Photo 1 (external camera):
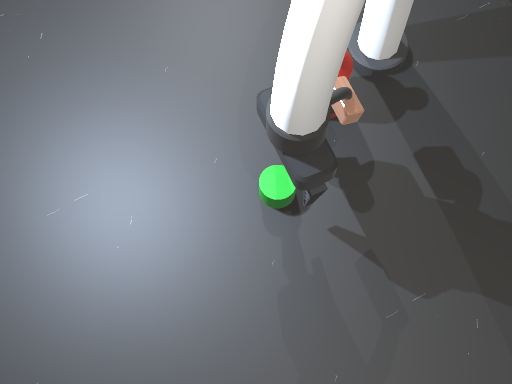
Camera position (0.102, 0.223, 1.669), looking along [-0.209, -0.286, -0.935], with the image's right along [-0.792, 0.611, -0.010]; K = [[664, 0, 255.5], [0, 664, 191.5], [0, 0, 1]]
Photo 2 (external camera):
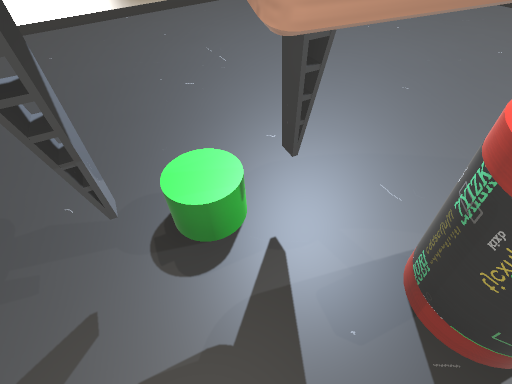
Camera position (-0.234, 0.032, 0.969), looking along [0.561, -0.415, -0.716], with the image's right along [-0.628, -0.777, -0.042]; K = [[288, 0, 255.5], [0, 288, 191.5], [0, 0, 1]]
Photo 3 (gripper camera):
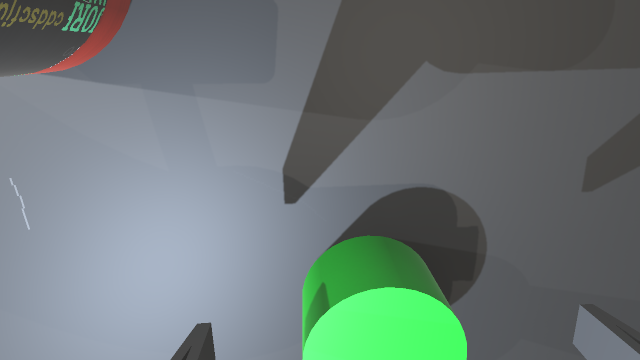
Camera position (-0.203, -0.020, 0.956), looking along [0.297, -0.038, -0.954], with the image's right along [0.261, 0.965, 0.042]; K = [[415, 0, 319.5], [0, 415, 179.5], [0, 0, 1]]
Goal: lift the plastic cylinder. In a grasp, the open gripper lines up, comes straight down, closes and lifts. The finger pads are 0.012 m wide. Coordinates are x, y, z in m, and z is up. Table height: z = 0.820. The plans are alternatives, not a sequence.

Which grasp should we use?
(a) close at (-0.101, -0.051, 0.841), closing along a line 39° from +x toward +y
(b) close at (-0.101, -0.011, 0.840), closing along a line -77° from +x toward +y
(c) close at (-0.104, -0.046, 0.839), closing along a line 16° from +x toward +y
(b)

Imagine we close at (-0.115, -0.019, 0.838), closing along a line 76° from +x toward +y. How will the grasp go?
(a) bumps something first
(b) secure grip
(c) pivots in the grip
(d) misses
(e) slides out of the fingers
b

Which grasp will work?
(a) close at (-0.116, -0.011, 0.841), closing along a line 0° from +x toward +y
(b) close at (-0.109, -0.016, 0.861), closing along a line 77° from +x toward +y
(a)

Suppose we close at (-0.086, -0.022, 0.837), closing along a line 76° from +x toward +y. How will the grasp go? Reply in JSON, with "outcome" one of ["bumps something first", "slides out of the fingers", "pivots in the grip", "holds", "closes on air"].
{"outcome": "slides out of the fingers"}

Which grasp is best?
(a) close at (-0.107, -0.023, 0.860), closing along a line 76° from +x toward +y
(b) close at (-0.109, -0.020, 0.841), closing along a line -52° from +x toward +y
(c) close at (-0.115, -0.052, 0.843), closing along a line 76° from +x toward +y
(b)

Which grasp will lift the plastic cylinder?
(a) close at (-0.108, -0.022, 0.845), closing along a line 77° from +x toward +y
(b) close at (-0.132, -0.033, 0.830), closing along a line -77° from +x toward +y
(a)
